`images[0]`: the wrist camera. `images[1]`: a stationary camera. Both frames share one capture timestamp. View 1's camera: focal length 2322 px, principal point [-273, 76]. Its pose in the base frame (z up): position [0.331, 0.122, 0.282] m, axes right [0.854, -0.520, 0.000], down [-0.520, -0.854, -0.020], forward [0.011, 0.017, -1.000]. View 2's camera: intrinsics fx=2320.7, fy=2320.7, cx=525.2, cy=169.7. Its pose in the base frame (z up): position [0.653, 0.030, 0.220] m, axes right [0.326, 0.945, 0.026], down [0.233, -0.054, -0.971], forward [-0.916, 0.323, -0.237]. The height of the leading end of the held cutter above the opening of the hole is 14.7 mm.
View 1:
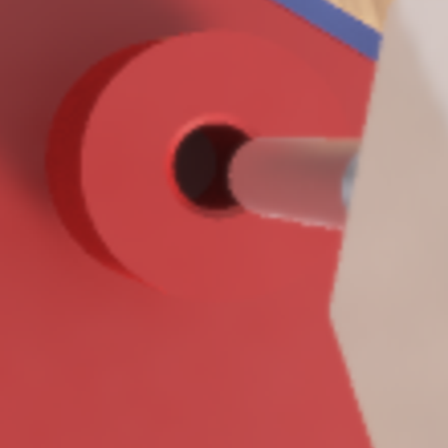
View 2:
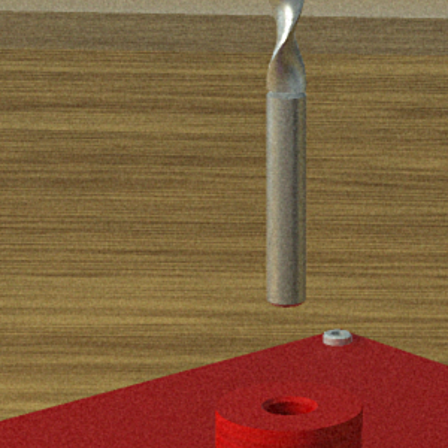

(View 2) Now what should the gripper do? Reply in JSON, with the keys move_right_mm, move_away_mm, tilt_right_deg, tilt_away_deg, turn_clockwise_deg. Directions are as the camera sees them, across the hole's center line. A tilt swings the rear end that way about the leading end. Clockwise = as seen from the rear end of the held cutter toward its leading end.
{"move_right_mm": 0.4, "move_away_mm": 0.0, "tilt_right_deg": 0, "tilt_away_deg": 0, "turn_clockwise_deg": 0}
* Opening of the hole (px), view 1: [218, 166]
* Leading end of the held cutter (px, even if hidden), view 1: [267, 175]
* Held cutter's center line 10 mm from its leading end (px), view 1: [304, 179]
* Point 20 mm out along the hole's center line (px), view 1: [284, 172]
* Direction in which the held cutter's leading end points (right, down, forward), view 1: [0.00, 0.02, 1.00]
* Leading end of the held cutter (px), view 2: [286, 302]
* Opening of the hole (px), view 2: [289, 405]
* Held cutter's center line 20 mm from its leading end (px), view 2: [286, 158]
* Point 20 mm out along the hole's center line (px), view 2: [289, 264]
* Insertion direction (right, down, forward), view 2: [-0.03, 0.97, 0.24]
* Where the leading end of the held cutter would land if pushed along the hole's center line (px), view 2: [286, 405]
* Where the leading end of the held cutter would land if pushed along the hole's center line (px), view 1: [220, 171]
